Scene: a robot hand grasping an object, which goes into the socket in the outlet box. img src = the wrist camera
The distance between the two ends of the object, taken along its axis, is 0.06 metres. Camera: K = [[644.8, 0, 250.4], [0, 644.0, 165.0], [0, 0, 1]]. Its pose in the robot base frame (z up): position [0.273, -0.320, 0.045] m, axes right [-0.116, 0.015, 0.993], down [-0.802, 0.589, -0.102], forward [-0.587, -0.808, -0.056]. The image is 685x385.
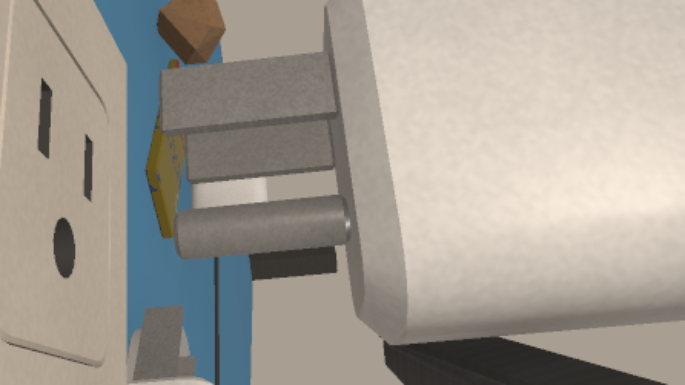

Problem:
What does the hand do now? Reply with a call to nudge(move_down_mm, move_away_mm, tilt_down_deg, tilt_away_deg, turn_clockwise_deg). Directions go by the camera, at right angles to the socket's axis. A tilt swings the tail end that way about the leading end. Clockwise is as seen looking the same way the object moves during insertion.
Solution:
nudge(0.2, 0.4, 0, 0, 0)

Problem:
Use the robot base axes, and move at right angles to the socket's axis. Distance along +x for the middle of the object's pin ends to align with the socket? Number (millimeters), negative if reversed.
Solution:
-0.4

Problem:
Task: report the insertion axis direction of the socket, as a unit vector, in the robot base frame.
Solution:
[0.00, 0.00, -1.00]

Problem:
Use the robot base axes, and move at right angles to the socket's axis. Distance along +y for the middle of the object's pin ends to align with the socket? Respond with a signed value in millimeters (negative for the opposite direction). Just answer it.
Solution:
-0.2

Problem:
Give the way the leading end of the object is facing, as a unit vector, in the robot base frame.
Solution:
[0.00, 0.00, -1.00]
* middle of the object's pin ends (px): (175, 178)
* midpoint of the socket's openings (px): (66, 191)
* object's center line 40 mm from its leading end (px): (588, 136)
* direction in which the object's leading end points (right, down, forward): [-0.99, 0.10, 0.06]
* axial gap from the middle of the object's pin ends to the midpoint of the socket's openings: 11.2 mm
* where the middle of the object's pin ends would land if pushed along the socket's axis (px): (65, 189)
